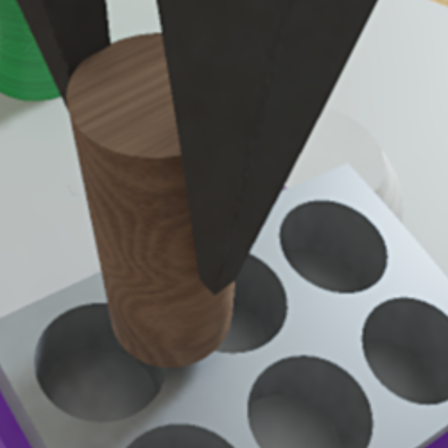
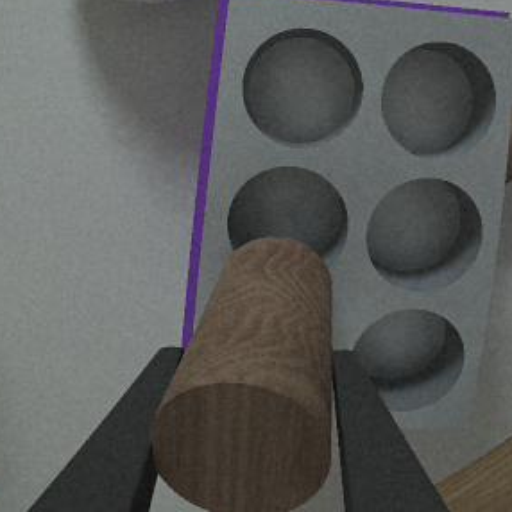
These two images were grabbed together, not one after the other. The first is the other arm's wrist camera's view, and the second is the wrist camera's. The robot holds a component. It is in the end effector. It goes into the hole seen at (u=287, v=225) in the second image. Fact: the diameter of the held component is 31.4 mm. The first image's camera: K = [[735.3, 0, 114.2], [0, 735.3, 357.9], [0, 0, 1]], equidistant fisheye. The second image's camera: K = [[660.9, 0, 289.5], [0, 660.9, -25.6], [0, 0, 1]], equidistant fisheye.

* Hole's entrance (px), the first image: [227, 297]
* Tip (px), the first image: [171, 312]
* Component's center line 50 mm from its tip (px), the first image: [164, 192]
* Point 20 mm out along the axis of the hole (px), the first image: [241, 255]
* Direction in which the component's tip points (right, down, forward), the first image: [0.09, 0.43, 0.90]
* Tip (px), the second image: [276, 288]
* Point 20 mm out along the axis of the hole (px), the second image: [287, 239]
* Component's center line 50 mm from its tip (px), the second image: [256, 376]
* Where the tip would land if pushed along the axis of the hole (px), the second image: [276, 284]
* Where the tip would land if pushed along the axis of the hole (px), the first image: [169, 320]

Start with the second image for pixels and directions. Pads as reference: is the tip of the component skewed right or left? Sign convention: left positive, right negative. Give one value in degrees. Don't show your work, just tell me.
-4

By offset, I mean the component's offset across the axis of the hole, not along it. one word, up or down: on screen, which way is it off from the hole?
down

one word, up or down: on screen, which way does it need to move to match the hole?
up

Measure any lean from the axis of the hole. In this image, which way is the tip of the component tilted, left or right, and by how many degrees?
Right, 3 degrees

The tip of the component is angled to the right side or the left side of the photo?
It is angled to the right side.

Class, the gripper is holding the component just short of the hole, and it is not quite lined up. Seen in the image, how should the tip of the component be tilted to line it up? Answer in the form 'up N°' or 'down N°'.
down 7°

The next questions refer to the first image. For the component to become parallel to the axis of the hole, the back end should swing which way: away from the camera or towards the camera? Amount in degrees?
Away, 4°

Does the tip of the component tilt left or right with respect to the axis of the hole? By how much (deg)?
Right, 7°

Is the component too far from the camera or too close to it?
Too close to the camera, by 12.1 mm.
